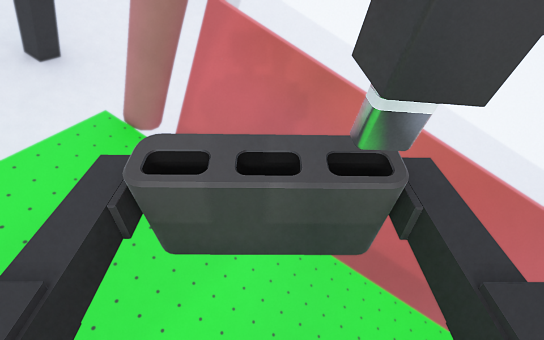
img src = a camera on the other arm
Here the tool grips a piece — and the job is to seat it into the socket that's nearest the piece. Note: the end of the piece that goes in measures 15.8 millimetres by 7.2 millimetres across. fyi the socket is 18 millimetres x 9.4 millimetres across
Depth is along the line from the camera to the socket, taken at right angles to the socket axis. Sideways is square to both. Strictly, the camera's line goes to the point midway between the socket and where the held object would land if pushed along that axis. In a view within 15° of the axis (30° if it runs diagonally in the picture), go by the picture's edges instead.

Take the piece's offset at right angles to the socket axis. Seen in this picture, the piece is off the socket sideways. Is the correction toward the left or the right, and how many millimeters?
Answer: Toward the left, 2.7 mm
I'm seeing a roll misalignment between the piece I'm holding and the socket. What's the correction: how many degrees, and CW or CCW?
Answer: 5.6° CW
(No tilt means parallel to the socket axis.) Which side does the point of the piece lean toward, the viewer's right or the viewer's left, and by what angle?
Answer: The viewer's left, 6.0°
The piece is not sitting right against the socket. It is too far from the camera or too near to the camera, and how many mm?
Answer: Too far from the camera, by 1.6 mm.
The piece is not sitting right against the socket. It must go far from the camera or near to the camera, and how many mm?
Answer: Near to the camera, by 1.6 mm.
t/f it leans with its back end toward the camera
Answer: false
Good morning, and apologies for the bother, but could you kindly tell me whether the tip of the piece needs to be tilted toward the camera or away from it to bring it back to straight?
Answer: Away
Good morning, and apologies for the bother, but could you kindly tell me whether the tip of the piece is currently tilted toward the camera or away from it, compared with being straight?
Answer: Toward
